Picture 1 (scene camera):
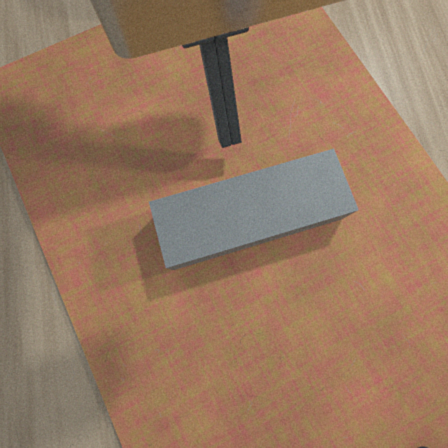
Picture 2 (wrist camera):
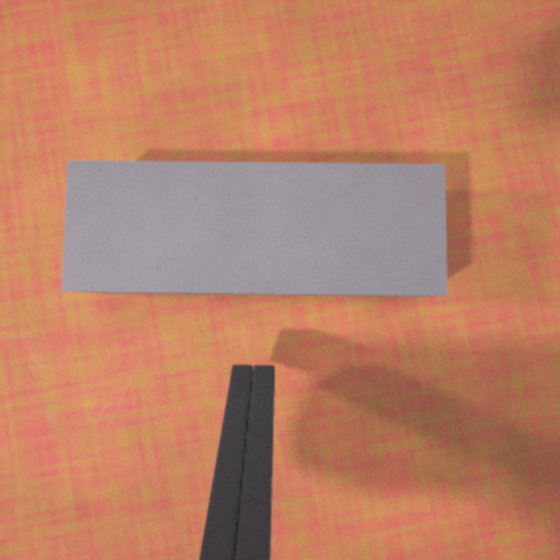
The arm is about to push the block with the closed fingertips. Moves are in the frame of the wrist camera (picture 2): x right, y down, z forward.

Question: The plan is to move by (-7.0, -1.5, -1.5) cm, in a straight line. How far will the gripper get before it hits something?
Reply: All the way
